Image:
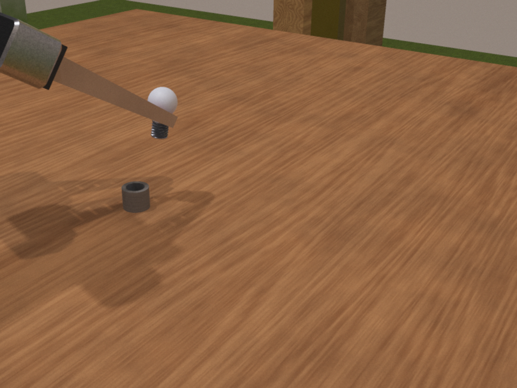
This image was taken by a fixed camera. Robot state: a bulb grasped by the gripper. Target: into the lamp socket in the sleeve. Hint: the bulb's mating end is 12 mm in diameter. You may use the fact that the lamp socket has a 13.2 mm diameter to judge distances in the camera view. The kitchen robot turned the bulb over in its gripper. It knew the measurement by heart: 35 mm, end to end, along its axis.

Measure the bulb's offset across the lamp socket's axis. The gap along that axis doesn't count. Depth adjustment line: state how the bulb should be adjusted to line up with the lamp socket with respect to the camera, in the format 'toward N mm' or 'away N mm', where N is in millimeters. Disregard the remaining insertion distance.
toward 10 mm
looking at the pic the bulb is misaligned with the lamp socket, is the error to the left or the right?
to the right
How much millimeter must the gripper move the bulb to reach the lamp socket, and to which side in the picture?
18 mm to the left
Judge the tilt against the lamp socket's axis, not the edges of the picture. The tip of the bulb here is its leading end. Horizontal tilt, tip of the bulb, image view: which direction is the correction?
Right
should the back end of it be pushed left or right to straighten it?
left
